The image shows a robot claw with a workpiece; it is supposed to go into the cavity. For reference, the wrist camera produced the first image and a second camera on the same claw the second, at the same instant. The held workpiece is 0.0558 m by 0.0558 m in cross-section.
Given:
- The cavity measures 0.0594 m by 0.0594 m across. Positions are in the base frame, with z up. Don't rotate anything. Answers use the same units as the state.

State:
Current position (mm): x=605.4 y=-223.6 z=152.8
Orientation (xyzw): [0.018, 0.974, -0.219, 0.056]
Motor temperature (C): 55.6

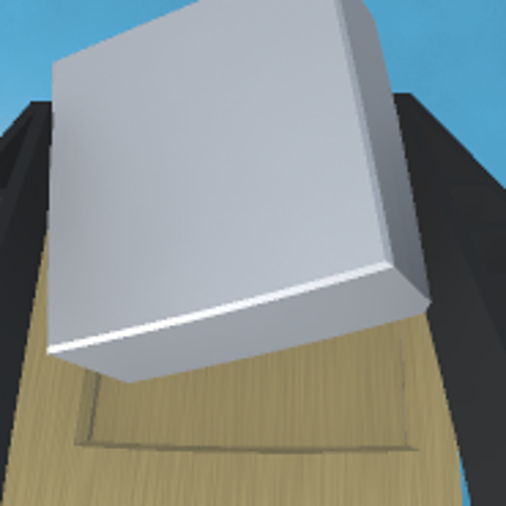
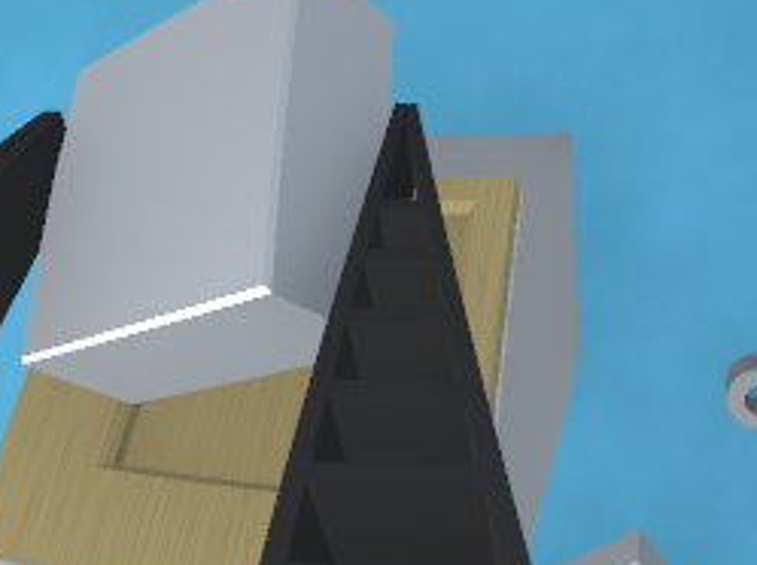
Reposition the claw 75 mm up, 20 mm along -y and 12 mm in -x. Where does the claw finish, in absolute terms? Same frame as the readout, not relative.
x=593.4 y=-243.6 z=227.8
